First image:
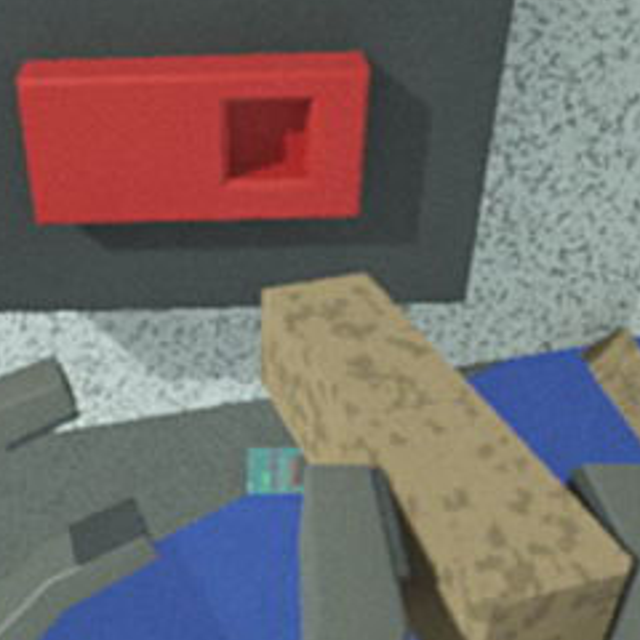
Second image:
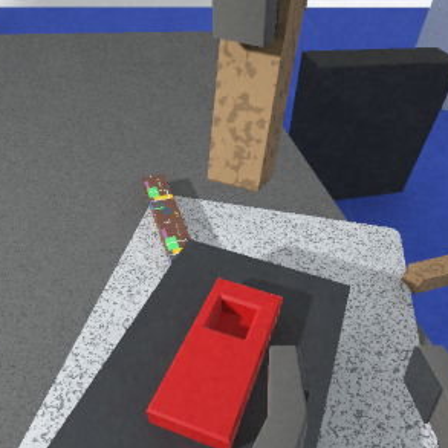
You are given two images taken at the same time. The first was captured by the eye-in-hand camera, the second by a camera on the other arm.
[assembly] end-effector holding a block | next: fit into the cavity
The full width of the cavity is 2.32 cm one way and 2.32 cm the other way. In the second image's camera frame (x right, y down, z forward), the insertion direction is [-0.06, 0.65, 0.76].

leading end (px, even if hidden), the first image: [309, 325]
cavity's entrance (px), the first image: [269, 144]
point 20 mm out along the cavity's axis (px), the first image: [274, 174]
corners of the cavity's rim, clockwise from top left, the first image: [227, 105], [312, 102], [309, 181], [228, 183]
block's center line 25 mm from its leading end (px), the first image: [366, 401]
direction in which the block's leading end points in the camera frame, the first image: [-0.29, -0.52, 0.81]
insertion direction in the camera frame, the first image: [0.00, -0.55, 0.83]
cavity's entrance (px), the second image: [233, 316]
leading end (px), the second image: [241, 180]
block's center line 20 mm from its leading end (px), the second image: [248, 127]
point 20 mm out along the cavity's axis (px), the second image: [234, 295]
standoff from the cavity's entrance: 91.8 mm
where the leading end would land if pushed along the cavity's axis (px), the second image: [232, 313]
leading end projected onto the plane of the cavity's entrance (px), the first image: [275, 141]
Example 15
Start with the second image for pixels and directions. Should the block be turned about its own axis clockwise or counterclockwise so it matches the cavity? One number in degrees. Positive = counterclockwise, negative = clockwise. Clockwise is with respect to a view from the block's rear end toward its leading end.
2
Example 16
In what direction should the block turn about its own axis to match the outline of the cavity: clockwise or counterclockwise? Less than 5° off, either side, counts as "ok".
ok
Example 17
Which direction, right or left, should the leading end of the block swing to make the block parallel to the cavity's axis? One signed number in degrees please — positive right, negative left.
5
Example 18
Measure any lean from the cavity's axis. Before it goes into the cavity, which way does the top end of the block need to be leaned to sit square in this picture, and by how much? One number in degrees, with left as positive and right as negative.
5°
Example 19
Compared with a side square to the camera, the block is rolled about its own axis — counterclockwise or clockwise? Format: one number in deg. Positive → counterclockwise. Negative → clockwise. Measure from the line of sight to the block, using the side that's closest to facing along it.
-17
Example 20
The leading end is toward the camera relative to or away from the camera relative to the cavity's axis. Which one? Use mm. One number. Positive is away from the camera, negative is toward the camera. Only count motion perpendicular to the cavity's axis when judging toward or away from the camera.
1.8
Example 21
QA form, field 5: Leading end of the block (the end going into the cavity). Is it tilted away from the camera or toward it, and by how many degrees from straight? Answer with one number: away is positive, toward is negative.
-16°
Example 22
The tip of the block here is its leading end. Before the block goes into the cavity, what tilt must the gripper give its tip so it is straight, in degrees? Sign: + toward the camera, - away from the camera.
-16°
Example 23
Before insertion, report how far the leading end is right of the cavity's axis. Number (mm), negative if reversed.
-0.3
